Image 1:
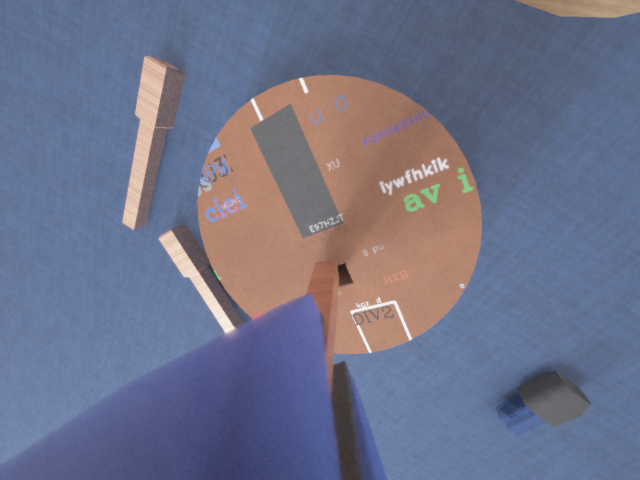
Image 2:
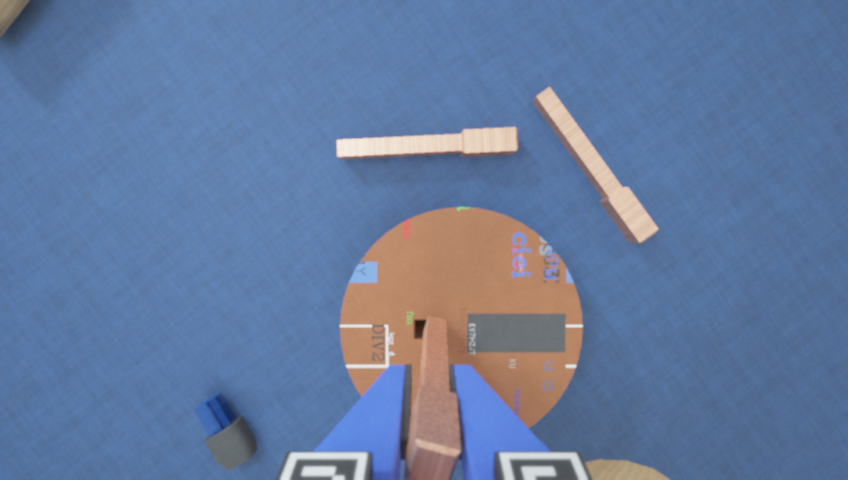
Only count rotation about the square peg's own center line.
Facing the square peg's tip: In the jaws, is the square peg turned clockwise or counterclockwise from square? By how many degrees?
15° counterclockwise
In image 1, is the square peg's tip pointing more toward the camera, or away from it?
Away
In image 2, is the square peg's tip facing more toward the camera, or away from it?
Away
